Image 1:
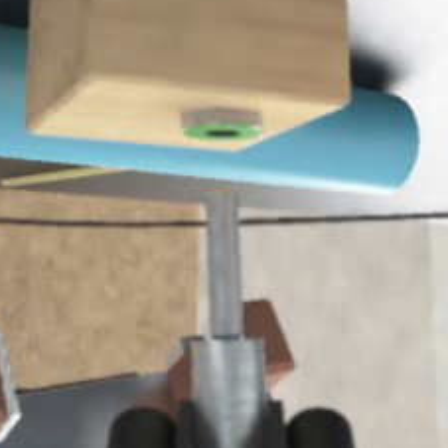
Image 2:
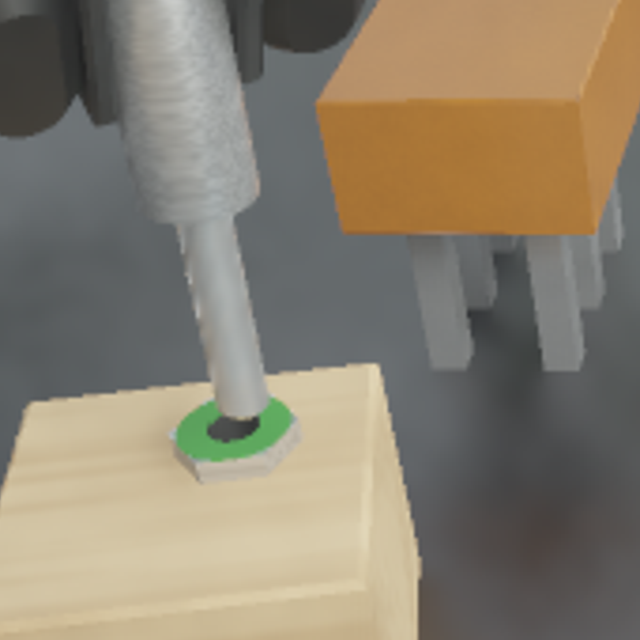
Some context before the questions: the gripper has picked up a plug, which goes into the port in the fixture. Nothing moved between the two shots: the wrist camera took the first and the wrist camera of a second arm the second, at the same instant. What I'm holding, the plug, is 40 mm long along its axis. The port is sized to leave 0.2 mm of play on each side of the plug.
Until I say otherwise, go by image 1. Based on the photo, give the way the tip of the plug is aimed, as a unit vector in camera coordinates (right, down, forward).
[-0.04, -0.98, 0.21]

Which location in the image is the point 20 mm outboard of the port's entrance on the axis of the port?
(222, 306)

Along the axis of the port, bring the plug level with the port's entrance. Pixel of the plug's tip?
(221, 144)

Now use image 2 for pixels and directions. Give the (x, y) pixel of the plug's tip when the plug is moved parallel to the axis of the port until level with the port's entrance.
(260, 470)

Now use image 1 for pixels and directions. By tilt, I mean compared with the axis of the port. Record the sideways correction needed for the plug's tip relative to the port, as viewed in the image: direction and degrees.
Right, 2°

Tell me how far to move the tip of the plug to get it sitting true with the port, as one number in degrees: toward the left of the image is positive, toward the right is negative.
-2°

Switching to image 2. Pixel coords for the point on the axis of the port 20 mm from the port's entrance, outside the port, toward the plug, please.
(173, 205)

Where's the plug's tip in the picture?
(244, 409)

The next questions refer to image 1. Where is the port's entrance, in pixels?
(222, 133)

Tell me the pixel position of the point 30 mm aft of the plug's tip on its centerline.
(231, 445)

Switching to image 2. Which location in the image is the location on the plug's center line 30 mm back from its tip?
(164, 33)

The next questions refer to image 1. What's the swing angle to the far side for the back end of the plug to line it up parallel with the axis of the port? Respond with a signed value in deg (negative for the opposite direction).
0

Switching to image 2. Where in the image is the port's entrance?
(233, 426)

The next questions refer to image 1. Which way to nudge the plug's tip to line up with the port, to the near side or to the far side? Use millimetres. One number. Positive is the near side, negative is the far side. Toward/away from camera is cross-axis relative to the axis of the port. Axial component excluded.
7.0

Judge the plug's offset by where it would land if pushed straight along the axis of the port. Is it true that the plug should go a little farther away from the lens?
No

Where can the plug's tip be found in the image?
(221, 190)
